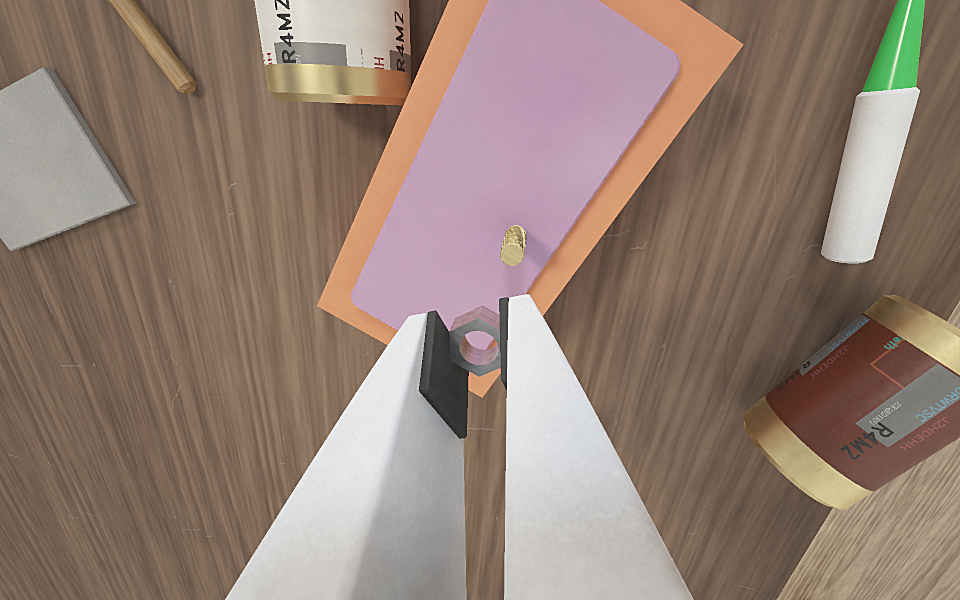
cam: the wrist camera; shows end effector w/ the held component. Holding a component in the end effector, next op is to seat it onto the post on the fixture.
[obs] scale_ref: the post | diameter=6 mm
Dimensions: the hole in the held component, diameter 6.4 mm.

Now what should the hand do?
Move the component 1.9 mm right and 3.8 mm to the near side. Then slide it straight on.
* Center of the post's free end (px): (511, 254)
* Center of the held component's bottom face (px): (482, 333)
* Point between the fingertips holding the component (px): (482, 333)
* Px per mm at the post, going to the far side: 3.9
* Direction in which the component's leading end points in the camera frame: [0.14, -0.41, 0.90]
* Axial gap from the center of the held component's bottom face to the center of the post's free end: 33.8 mm
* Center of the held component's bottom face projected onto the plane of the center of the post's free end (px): (500, 267)
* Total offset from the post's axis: 4.2 mm
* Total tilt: 0°
